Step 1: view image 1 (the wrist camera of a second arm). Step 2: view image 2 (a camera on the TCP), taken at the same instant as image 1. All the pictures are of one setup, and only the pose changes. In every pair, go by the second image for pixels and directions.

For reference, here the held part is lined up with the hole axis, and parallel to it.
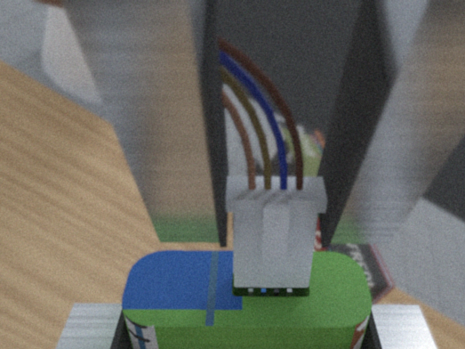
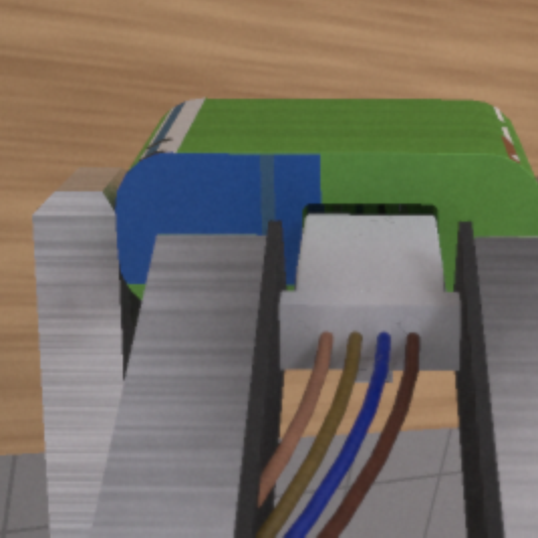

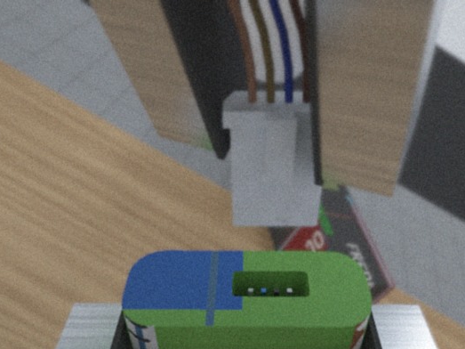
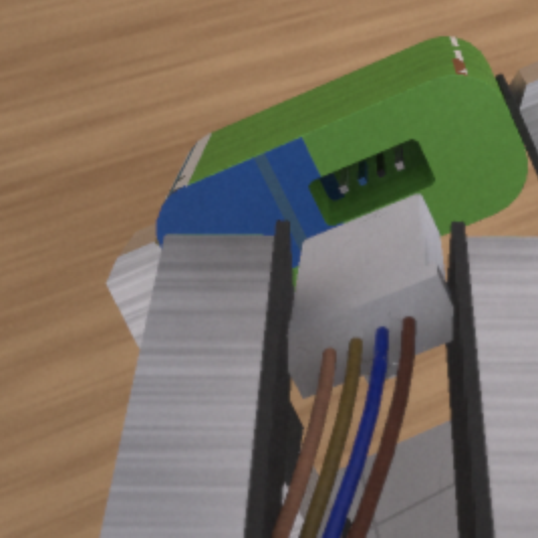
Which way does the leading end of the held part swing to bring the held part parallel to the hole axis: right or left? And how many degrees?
left, 0.4°

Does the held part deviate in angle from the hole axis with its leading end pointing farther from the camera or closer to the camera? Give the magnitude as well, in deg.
closer, 0.1°

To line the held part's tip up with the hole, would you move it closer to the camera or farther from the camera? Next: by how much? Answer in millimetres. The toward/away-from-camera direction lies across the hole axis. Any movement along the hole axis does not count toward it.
farther, 0.1 mm

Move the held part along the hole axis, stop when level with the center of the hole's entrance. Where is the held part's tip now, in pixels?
(371, 181)

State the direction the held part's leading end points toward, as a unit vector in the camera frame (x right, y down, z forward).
[0.02, -0.24, 0.97]

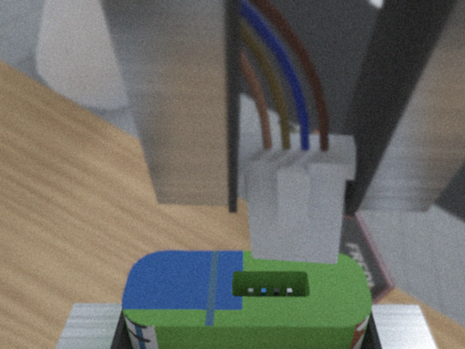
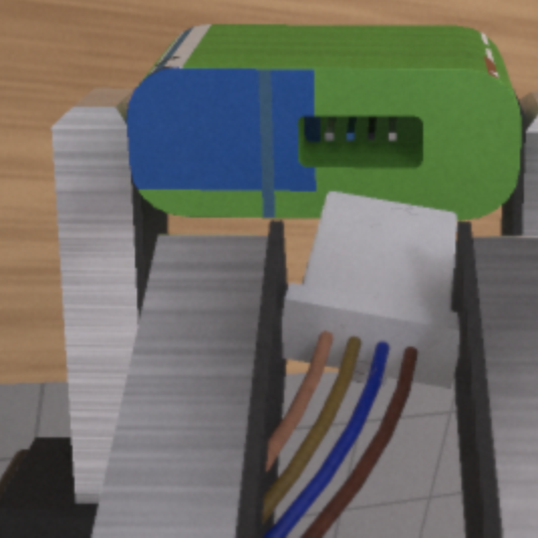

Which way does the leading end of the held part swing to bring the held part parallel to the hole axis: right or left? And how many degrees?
left, 3.9°

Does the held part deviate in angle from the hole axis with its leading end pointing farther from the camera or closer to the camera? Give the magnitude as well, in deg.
closer, 5.5°

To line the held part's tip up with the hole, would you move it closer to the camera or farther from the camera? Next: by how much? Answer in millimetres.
closer, 3.2 mm

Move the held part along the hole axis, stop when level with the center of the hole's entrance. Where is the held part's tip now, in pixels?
(389, 175)

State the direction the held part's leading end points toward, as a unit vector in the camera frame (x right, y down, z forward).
[0.11, -0.36, 0.93]
